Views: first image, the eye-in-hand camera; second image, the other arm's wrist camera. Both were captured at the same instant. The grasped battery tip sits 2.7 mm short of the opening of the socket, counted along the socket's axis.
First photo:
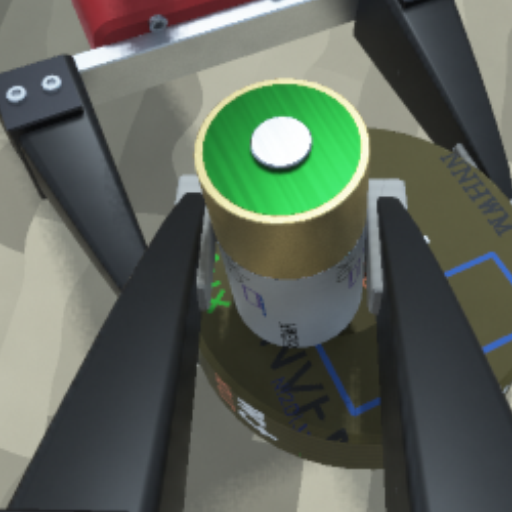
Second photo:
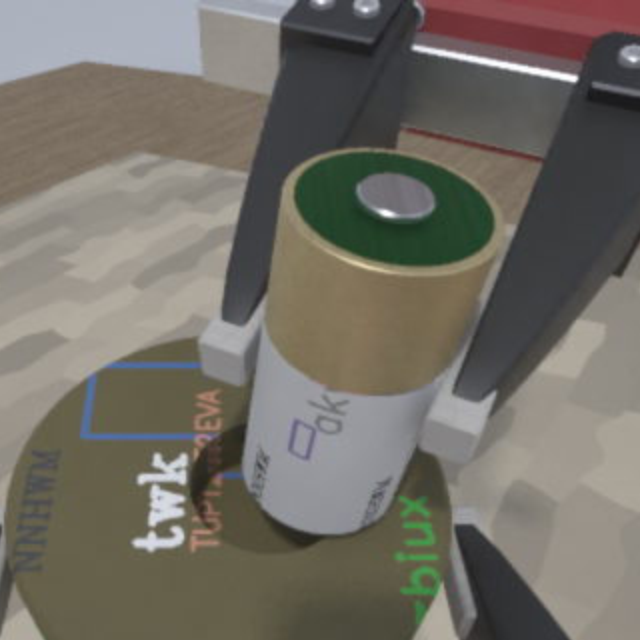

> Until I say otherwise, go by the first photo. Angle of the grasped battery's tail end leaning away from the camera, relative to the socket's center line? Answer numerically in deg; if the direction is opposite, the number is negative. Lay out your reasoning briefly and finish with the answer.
Leading end at (297, 285)
50 mm back along its center line: (281, 145)
If it were straight, that would be at (296, 121)
The difference has a component of 22.9 px towards the camera
At about 5.13 px/mm, that's 22.9 / 5.13 = 4.5 mm
Its tail end leans asin(4.5 / 50) = 5° that way, so its leading end points away from the camera
=> -5
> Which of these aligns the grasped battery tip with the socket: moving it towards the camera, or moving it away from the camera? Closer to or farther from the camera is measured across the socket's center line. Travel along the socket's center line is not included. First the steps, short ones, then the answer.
The first photo: leading end at (297, 285), socket at (332, 274)
The second photo: leading end at (319, 471), socket at (269, 483)
Let g be the gap along the axis, d the offset away from the first photo's camera, and s the offset to the right in the first photo
s ≈ -7.0 mm
In the first photo it looks -2.7 mm out along the axis: 0.5 g + 0.87 d + 0.04 s = -2.7
In the second photo it looks 2.8 mm out along the axis: 0.56 g - 0.77 d + 0.31 s = 2.8
Solving: g = 2.8 mm, d = -4.4 mm
=> away
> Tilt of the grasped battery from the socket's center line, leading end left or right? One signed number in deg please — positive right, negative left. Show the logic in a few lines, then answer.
Leading end at (297, 285)
50 mm back along its center line: (281, 145)
If it were straight, that would be at (296, 121)
The difference has a component of 13.2 px left
At about 6.73 px/mm, that's 13.2 / 6.73 = 2.0 mm
Its tail end leans asin(2.0 / 50) = 2° that way, so its leading end points right
=> 2
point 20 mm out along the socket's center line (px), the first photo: (335, 220)
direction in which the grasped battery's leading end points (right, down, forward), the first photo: [0.05, 0.56, 0.83]
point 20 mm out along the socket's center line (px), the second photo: (275, 408)
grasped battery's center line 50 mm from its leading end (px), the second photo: (393, 203)
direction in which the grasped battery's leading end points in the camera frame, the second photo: [-0.08, 0.62, 0.78]
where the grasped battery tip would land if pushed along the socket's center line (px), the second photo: (317, 480)
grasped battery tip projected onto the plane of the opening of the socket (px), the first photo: (297, 292)
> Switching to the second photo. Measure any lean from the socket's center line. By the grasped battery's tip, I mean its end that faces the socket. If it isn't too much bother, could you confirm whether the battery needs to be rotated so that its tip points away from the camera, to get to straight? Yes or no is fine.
Yes
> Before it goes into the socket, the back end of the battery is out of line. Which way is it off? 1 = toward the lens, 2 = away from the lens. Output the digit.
2
